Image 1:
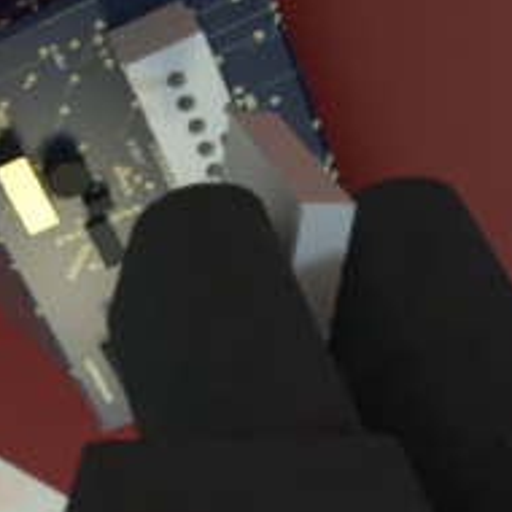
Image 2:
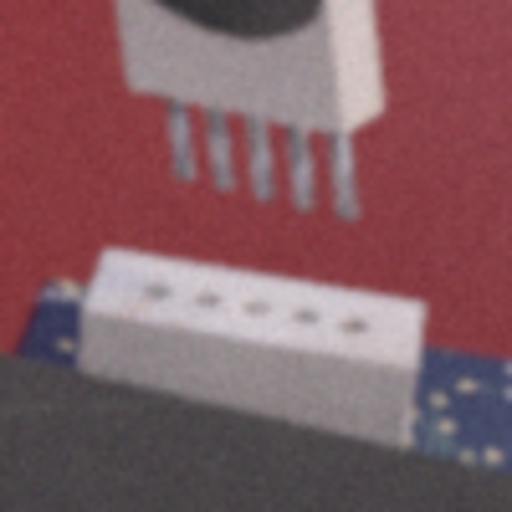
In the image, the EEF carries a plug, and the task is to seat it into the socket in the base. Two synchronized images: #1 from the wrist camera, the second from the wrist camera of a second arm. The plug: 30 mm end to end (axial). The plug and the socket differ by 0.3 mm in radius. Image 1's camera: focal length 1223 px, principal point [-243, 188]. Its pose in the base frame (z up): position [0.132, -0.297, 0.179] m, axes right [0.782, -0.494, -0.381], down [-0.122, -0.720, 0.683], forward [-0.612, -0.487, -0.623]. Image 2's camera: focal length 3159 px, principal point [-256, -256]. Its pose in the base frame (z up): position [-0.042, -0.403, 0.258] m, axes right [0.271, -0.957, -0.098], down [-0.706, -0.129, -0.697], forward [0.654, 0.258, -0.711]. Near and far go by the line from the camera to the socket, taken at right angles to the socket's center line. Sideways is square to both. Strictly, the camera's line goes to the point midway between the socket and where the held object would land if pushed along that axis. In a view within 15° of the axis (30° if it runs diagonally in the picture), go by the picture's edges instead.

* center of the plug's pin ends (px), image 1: [221, 168]
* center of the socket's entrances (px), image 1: [196, 126]
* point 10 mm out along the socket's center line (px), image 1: [224, 174]
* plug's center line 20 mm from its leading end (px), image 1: [275, 250]
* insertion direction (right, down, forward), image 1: [0.00, -0.56, 0.83]
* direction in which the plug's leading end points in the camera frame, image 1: [0.09, -0.40, 0.91]
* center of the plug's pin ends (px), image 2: [265, 195]
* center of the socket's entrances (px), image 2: [254, 306]
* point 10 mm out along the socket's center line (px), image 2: [267, 181]
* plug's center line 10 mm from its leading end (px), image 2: [248, 64]
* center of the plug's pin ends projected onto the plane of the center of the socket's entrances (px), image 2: [253, 306]
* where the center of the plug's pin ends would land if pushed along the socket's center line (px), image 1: [196, 126]

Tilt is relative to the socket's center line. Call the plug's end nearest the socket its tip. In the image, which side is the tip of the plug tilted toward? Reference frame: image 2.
Right

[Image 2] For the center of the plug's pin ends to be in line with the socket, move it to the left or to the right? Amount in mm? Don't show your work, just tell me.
0.0 mm

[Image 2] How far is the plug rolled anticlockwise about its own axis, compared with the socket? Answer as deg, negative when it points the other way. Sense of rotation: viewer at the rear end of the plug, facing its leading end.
-28

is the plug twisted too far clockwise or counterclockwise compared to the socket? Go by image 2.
clockwise

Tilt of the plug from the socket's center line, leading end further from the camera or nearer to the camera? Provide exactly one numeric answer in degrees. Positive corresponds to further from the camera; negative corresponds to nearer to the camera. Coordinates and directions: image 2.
-1
